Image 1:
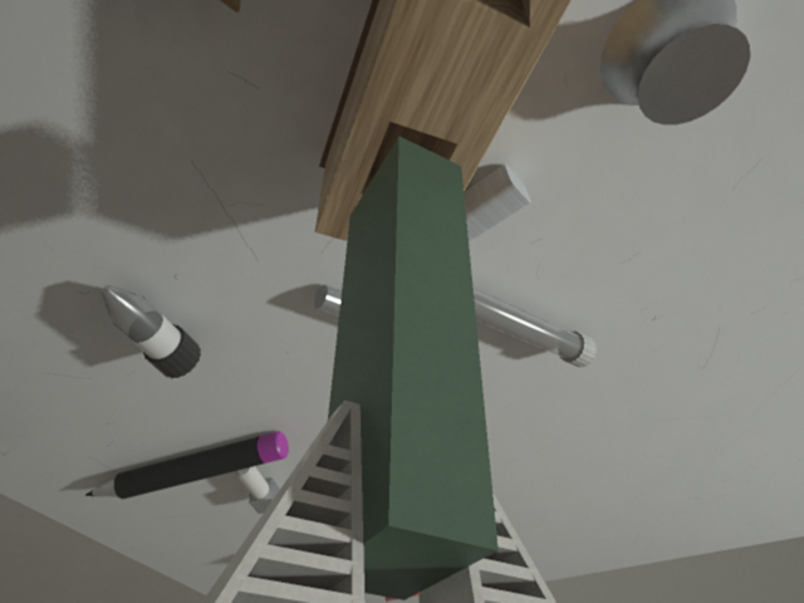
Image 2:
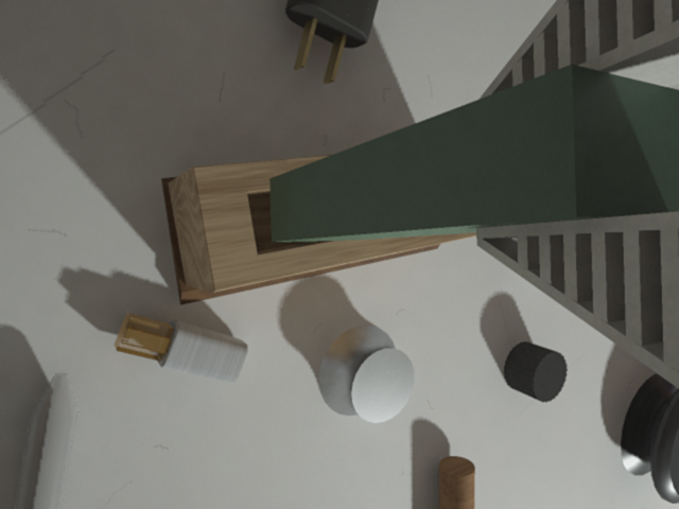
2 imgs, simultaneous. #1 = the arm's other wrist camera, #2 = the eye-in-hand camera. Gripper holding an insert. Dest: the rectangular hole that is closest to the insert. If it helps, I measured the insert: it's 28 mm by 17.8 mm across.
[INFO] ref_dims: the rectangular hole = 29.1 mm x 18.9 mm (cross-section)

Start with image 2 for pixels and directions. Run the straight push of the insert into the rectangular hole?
Not yet. Turn the insert 8° anticlockwise, as seen from its back end. Move the insert 0.8 mm toward the bottom of the picture and 1.9 mm toward the viewer. Then guide it straight in.
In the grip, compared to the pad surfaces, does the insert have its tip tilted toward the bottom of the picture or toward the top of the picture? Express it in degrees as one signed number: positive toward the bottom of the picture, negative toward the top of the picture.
0
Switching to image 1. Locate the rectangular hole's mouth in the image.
[404, 176]
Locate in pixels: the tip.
[403, 191]
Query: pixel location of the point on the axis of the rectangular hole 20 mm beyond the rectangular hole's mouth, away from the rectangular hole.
[403, 224]
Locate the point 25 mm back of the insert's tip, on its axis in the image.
[402, 258]
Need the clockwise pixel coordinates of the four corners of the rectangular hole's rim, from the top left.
[389, 121], [457, 143], [416, 223], [355, 205]
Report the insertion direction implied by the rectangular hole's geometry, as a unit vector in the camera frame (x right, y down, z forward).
[0.02, -0.74, 0.67]
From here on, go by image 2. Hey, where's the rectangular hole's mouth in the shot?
[296, 216]
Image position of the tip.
[315, 210]
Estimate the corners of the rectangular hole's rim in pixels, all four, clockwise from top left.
[246, 191], [332, 181], [341, 239], [257, 255]
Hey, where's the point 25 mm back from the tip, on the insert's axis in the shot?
[360, 202]
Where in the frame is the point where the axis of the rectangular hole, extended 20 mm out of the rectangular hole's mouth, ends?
[326, 211]
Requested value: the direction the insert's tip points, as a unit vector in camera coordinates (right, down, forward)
[-0.49, 0.02, 0.87]
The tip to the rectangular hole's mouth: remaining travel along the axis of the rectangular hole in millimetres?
9.5 mm
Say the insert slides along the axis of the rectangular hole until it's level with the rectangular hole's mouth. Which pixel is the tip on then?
[301, 213]
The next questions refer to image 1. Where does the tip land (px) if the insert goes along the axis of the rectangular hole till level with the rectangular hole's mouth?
[403, 170]
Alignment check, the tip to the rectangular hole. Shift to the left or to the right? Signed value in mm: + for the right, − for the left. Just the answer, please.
+0.2
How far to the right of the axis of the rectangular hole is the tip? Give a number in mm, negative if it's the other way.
-0.2
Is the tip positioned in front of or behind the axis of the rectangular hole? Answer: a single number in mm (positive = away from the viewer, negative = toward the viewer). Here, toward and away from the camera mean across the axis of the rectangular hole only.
-2.1
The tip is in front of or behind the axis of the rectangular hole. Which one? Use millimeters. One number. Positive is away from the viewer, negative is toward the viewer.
-2.1
